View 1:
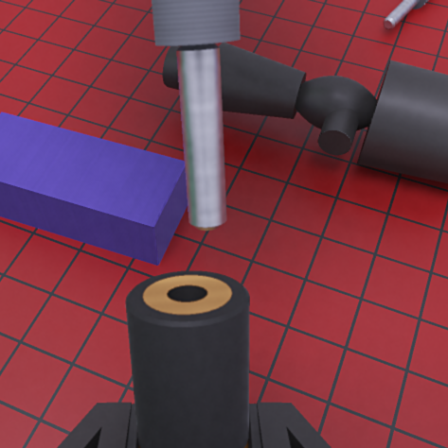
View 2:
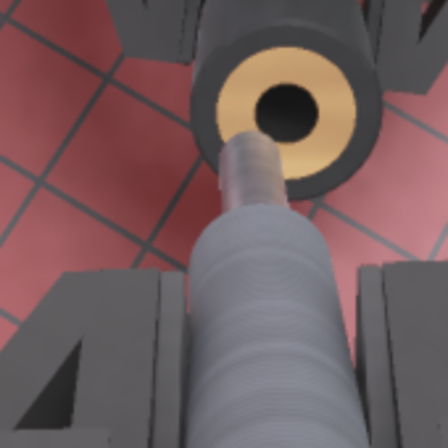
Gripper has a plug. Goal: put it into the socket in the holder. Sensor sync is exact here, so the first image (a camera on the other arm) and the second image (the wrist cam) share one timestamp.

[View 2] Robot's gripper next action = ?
Tilt the plug's tail end 2 deg left, pivoting on its leading end. Shift the plug 2.5 mm right. Then push it straight in.
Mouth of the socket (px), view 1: x=187, y=293
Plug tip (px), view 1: x=208, y=225
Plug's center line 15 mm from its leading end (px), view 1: x=199, y=76
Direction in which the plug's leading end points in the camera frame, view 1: [0.06, 0.90, 0.43]
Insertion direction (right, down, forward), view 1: [0.03, 0.92, 0.40]
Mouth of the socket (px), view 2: x=286, y=113
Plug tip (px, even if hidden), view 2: x=250, y=156
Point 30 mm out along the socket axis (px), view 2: x=297, y=315
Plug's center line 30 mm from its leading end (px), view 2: x=270, y=379
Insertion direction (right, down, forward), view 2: [-0.03, -0.22, 0.98]
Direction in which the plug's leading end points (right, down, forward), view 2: [-0.06, -0.19, 0.98]
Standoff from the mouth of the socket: 7.7 mm
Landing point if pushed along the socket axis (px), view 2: x=250, y=116
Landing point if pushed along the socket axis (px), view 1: x=209, y=291
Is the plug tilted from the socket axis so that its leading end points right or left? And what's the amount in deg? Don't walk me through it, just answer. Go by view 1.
Right, 2 deg
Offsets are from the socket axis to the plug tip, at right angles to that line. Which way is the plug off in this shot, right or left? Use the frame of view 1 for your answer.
It's off to the right.
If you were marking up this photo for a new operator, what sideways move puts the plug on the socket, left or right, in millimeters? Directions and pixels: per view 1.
Left, 2.5 mm
